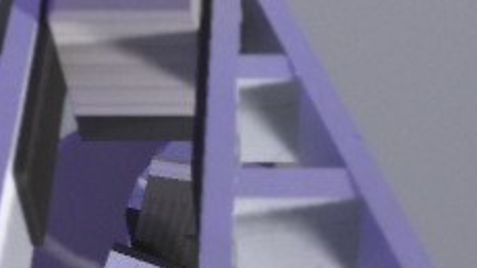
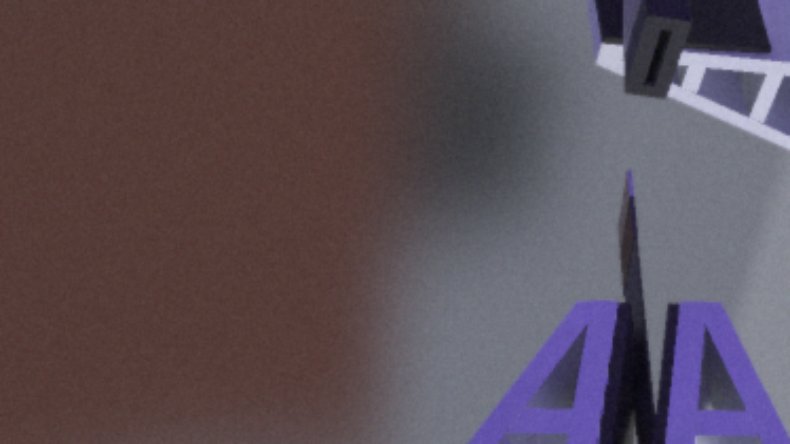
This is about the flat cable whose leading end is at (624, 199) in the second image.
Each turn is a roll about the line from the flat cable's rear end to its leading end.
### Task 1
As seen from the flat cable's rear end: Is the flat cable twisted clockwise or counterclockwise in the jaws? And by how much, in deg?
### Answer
clockwise, 11 degrees

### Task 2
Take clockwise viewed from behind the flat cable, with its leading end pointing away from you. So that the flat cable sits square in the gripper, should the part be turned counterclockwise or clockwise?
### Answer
counterclockwise

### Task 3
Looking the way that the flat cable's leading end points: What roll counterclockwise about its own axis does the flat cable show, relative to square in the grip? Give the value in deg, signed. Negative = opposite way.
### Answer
-11
